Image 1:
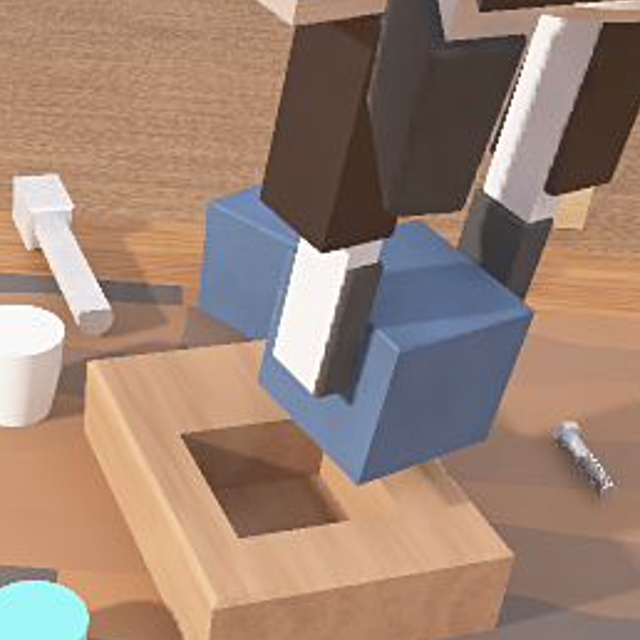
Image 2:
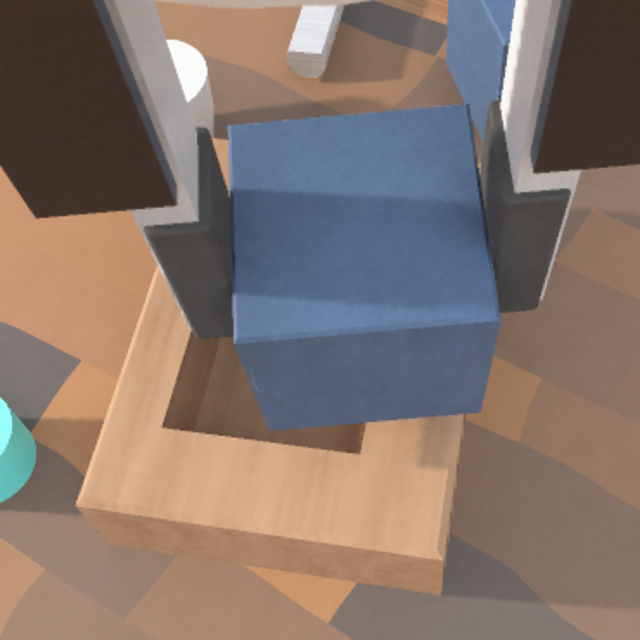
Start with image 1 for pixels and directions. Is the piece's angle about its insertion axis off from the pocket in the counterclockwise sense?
Yes.
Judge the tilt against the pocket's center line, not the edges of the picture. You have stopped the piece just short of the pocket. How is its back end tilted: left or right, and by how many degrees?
Right, 5°
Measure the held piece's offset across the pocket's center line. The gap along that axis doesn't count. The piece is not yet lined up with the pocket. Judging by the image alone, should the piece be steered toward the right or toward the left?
Toward the left
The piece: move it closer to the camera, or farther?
Closer
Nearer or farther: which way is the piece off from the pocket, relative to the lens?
Farther
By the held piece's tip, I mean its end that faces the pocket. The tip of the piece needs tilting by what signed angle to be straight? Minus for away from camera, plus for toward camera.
+5°
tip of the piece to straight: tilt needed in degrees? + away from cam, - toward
-5°
